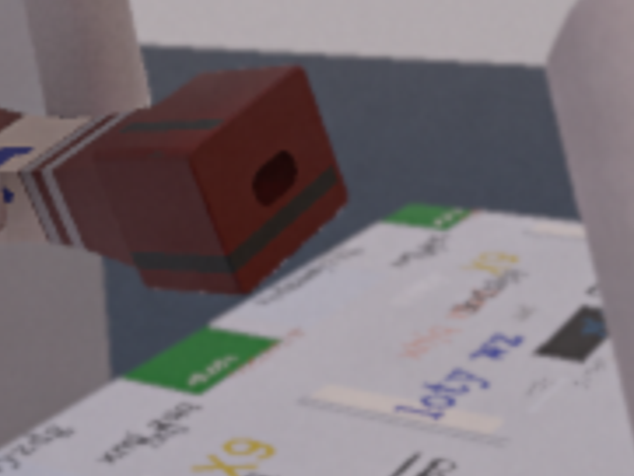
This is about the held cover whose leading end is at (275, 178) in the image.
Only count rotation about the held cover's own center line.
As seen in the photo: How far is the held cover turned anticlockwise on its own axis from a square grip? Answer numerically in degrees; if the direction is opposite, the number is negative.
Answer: 17
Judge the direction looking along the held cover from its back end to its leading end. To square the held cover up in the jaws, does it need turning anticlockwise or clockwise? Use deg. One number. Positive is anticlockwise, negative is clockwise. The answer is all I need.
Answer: 17
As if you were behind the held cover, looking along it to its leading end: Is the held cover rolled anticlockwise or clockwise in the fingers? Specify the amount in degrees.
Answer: Clockwise, 17 deg
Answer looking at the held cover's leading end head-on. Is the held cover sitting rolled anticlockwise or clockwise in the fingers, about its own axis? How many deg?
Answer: Anticlockwise, 17 deg
